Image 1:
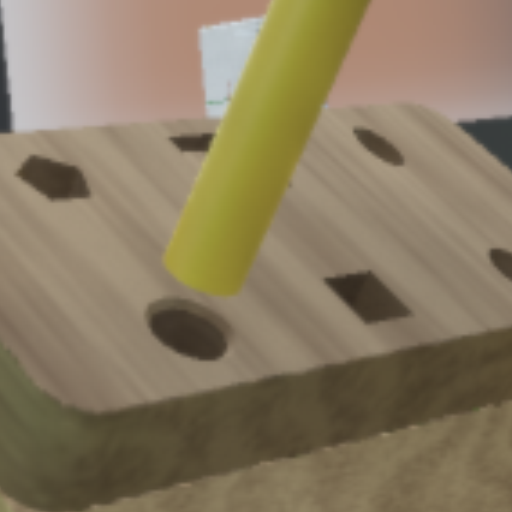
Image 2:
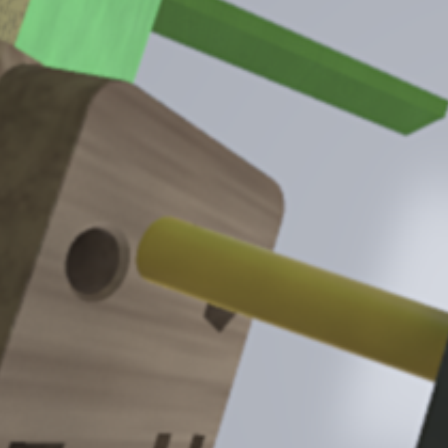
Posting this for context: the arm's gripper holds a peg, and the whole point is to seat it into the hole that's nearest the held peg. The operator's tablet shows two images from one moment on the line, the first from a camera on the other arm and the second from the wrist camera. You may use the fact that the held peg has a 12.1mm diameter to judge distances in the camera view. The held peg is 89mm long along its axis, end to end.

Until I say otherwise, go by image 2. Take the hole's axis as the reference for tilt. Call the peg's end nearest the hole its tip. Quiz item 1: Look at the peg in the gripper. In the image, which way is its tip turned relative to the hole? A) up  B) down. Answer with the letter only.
A
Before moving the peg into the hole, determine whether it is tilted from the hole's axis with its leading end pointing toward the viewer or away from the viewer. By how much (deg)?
toward, 4 degrees
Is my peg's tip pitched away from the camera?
No.
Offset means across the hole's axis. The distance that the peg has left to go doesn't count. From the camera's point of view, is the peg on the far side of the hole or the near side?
The near side
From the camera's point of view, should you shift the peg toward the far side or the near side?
The far side
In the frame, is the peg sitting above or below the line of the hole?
Above
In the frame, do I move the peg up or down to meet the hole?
down
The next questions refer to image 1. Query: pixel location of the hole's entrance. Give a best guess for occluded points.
(191, 328)
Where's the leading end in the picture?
(202, 273)
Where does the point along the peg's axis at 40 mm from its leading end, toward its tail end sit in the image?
(311, 23)
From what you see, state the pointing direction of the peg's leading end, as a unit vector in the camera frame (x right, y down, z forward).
[-0.35, 0.83, 0.43]
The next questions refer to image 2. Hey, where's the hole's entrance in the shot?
(99, 262)
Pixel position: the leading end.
(160, 249)
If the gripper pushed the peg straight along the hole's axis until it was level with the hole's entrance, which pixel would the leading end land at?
(100, 235)
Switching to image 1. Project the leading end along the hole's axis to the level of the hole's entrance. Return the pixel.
(174, 339)
